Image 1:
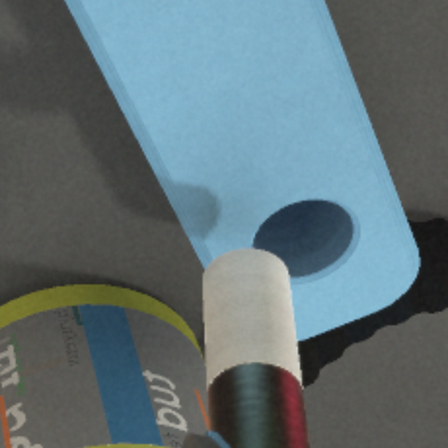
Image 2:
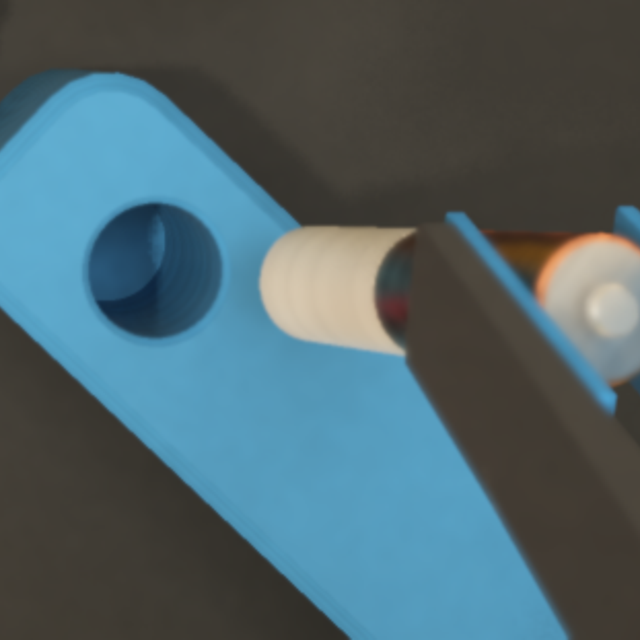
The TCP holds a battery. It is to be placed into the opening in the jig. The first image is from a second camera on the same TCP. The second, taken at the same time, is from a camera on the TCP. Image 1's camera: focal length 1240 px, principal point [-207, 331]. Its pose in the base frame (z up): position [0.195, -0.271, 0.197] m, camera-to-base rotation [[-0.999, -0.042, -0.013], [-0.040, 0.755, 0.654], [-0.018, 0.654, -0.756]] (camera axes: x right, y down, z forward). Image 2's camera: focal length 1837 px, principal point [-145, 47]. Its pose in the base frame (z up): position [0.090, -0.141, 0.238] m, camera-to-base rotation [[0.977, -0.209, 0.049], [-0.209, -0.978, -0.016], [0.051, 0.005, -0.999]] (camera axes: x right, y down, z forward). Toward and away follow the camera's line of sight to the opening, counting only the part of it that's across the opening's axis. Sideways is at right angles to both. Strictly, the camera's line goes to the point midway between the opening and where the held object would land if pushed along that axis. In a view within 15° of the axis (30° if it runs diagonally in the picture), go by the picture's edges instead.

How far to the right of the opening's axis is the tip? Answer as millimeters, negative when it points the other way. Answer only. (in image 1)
-8

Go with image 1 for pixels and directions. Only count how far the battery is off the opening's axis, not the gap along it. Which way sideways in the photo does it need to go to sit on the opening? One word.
right

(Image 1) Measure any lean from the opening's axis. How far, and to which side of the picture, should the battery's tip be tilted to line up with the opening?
11° to the left

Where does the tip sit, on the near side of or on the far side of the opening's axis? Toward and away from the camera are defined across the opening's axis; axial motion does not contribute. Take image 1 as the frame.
Near side

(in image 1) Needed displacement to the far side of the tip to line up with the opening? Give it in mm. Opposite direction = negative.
8
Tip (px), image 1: [245, 278]
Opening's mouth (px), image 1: [303, 242]
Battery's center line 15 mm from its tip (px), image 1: [251, 358]
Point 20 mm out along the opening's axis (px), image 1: [350, 338]
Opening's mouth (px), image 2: [157, 271]
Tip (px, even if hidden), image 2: [311, 283]
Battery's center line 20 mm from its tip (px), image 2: [424, 293]
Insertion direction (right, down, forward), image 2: [-0.05, -0.01, 1.00]
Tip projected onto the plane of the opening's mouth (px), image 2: [276, 267]
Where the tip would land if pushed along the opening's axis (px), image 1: [223, 226]

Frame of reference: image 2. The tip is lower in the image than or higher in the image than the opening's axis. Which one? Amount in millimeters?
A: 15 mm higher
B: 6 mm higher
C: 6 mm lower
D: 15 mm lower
B
